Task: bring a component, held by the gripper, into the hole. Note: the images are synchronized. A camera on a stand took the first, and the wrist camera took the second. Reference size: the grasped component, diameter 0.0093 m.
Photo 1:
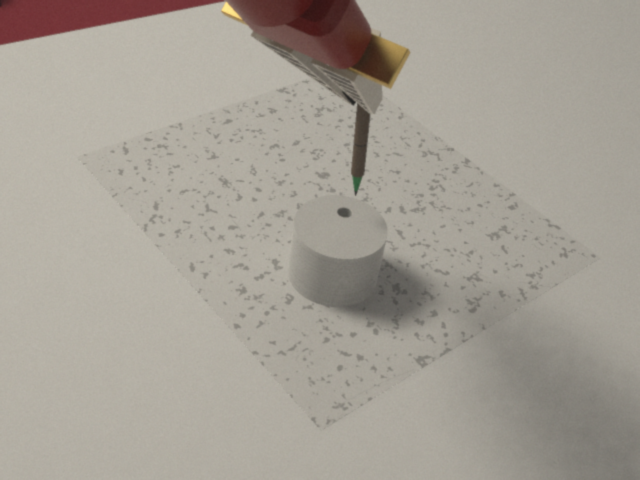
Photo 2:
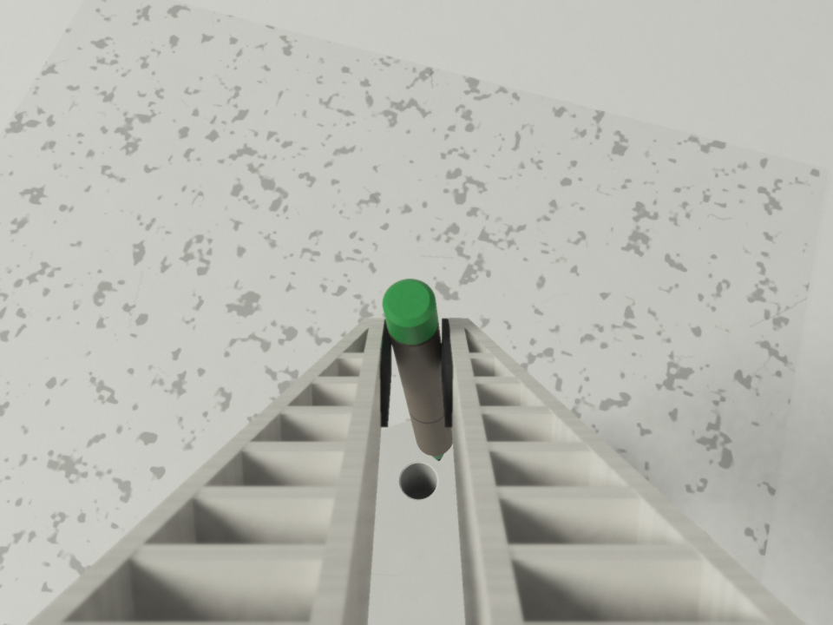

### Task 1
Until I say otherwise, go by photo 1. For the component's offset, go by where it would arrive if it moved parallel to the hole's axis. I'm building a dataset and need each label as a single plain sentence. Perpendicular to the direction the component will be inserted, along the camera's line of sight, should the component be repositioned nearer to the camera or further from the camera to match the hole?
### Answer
It should be repositioned further from the camera.

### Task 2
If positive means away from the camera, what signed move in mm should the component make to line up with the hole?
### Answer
+1 mm

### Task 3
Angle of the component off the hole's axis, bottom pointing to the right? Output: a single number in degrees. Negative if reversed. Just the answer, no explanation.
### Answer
4

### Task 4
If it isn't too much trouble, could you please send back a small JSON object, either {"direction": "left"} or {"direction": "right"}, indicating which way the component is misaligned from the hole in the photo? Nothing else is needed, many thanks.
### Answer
{"direction": "right"}

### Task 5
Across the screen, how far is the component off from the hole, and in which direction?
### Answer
5 mm to the right

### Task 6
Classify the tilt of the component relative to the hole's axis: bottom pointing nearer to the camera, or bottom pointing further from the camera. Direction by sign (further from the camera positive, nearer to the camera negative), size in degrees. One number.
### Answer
-2

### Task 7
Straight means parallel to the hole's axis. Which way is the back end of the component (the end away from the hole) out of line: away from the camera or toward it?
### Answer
Away from the camera
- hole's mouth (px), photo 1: [344, 212]
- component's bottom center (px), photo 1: [355, 195]
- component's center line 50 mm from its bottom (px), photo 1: [361, 134]
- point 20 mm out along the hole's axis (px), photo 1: [348, 190]
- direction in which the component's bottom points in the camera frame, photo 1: [-0.05, 0.76, 0.65]
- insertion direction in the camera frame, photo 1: [-0.11, 0.73, 0.68]
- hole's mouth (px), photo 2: [418, 480]
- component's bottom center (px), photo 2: [438, 459]
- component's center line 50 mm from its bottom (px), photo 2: [426, 393]
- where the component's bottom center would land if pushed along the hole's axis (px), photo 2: [437, 477]
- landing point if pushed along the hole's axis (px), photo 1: [352, 214]

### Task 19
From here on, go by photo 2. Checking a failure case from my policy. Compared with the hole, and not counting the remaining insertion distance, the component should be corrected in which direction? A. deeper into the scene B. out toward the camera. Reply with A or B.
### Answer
B

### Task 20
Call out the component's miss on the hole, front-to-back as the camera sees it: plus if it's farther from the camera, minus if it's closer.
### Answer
+1 mm
